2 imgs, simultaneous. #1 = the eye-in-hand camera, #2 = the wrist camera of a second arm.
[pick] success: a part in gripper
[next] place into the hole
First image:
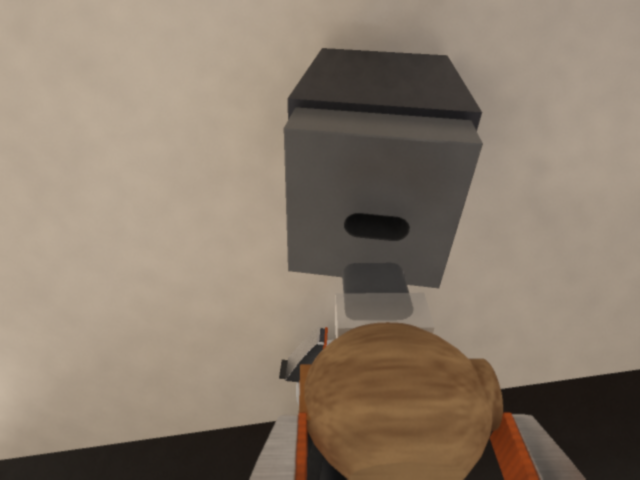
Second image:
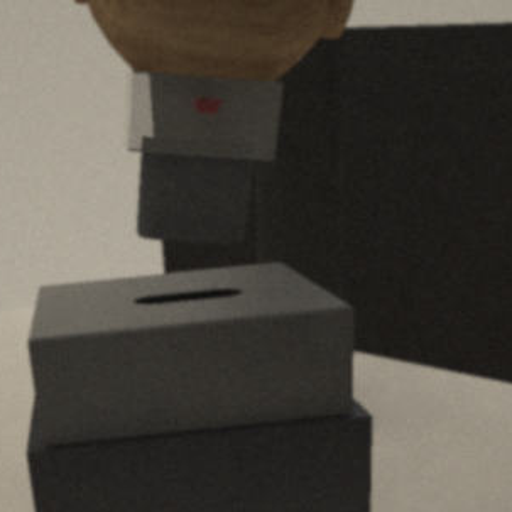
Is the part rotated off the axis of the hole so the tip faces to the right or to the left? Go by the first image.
Left
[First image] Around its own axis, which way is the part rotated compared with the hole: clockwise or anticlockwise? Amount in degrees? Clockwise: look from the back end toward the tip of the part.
Anticlockwise, 2°
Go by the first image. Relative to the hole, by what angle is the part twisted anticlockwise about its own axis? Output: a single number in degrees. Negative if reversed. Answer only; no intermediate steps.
2
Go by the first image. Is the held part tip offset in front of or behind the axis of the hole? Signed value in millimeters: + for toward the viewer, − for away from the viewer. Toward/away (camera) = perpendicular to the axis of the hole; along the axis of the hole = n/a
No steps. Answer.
-12.1
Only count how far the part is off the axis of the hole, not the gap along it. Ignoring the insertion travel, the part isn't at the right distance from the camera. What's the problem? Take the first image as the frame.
It's too far from the camera.
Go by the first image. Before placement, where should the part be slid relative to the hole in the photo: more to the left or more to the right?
It should be slid more to the right.
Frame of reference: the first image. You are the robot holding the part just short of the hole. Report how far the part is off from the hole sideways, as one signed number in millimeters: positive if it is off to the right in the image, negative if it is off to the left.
-1.0 mm
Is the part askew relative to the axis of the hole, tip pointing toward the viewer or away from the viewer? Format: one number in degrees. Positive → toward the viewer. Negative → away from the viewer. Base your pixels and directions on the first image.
2
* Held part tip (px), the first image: (372, 271)
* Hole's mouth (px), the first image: (376, 227)
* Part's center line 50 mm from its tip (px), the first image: (390, 378)
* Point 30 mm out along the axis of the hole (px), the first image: (374, 272)
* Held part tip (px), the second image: (189, 239)
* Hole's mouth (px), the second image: (188, 296)
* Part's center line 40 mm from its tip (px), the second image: (205, 53)
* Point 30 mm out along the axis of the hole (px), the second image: (180, 174)
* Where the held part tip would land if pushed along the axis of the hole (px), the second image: (194, 304)
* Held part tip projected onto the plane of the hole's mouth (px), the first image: (373, 248)
